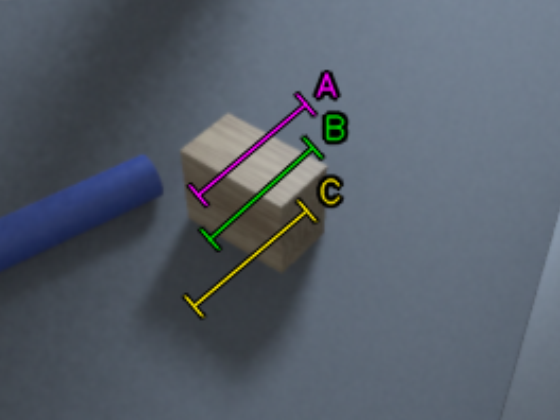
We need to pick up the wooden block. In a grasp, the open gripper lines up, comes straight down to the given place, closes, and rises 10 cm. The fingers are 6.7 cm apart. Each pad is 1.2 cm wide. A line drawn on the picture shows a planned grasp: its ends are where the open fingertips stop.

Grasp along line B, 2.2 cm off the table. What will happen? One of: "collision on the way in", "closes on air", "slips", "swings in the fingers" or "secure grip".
secure grip
